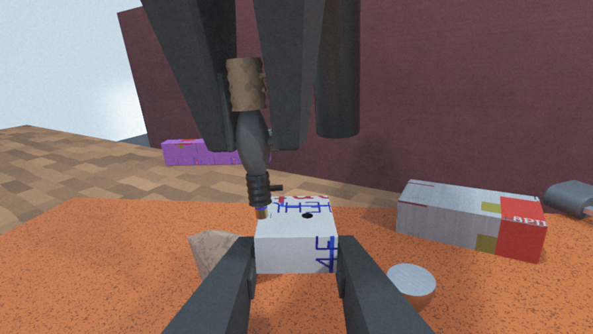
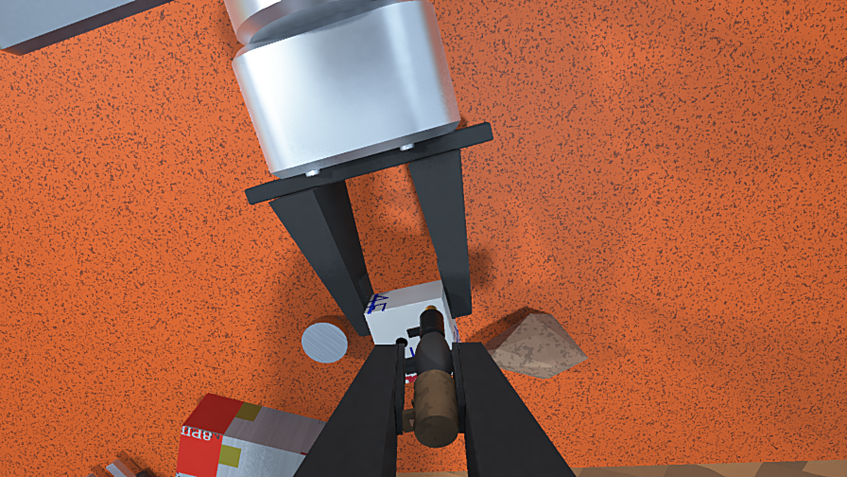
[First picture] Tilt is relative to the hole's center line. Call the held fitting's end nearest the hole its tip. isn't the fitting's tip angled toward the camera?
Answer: yes
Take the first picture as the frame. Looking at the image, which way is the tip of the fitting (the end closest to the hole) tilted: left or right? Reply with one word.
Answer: right
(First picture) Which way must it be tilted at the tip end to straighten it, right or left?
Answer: left
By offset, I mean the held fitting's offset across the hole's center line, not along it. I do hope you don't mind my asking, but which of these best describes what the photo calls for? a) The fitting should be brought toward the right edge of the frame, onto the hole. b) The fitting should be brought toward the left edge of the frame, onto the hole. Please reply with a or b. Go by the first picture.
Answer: a
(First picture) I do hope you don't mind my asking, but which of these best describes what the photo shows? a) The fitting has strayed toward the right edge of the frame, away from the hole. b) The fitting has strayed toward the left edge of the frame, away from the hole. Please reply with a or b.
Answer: b
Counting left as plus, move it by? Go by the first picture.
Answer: -16.7 mm
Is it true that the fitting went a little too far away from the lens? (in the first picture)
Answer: No
